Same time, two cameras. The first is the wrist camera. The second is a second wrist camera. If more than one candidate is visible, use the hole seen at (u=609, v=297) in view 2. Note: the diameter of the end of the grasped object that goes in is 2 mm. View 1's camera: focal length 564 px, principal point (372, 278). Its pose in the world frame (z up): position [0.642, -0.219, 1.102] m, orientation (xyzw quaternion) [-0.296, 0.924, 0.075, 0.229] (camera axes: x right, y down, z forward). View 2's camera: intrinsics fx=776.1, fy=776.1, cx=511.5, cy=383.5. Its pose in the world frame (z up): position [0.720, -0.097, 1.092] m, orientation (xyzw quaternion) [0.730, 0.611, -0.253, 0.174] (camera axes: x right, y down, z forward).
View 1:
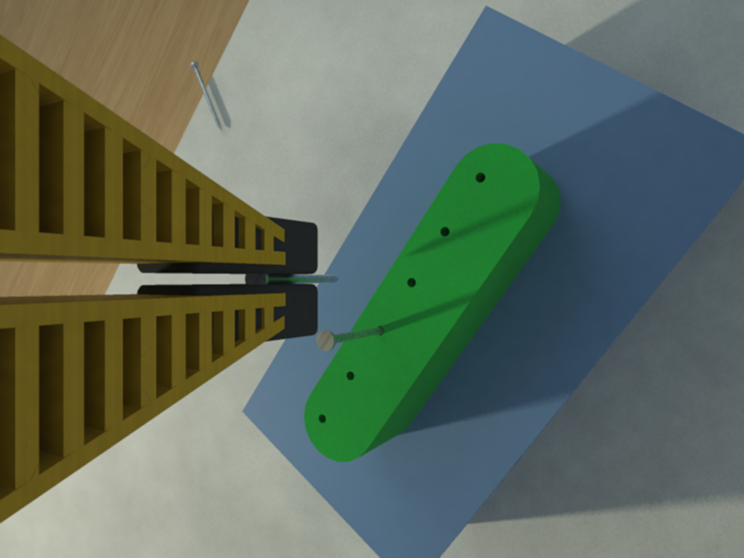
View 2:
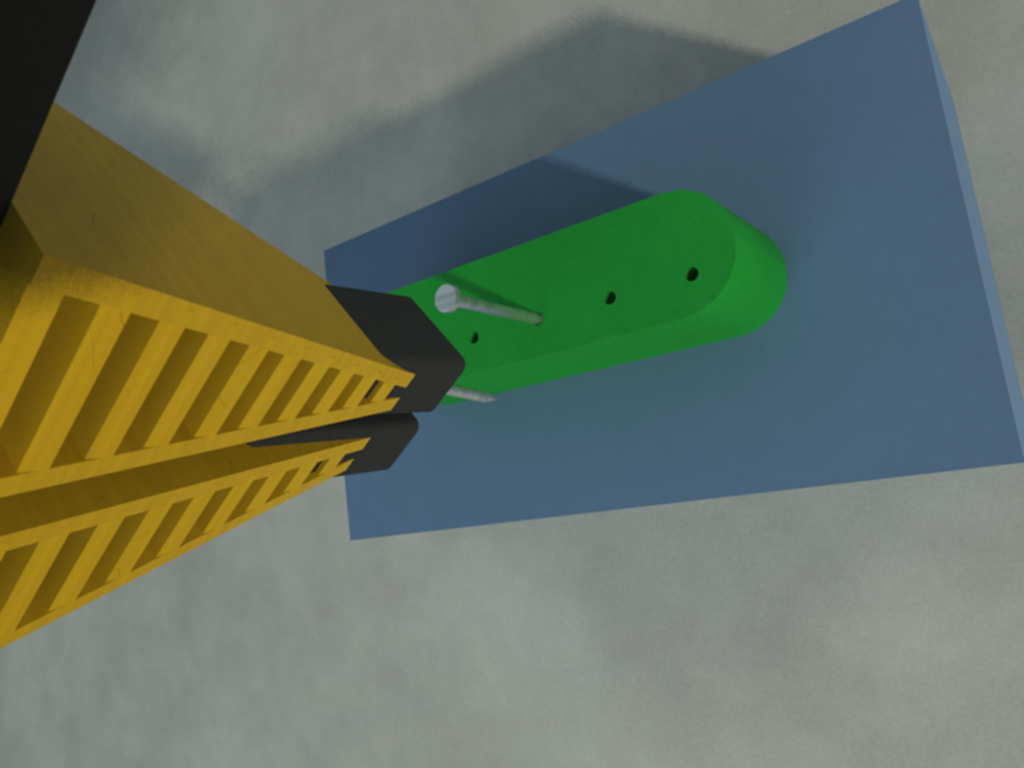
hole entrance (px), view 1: (350, 375)
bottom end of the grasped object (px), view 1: (338, 279)
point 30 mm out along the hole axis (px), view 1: (279, 397)
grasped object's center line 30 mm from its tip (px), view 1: (278, 279)
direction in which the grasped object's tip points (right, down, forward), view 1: [0.33, 0.00, 0.94]
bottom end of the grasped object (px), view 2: (496, 399)
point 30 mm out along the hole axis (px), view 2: (506, 266)
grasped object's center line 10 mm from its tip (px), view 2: (455, 390)
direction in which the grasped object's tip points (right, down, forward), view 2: [0.66, 0.15, 0.74]
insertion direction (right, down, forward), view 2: [0.58, 0.06, 0.81]
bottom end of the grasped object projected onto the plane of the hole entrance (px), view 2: (520, 400)
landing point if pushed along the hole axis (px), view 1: (353, 278)
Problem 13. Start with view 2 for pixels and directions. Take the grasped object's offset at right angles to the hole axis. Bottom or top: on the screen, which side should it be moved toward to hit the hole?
top
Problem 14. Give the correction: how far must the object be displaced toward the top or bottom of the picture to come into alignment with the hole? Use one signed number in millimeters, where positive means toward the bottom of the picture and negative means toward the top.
-20.5 mm
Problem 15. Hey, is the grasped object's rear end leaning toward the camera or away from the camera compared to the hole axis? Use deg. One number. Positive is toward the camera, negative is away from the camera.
-7
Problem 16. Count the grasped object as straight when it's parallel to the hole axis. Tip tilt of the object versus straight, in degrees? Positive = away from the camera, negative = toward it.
-7°
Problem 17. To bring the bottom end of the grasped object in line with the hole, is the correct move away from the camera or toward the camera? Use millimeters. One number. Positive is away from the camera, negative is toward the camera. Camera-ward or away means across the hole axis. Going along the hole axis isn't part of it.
-14.6
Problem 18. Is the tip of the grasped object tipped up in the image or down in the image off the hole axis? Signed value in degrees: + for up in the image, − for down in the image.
-5
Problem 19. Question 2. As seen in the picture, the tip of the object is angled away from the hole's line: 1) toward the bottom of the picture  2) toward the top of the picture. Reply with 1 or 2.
1
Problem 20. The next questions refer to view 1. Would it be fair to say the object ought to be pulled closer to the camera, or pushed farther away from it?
pushed
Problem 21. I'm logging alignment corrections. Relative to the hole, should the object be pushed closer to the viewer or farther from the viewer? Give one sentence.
It should be pushed farther from the viewer.
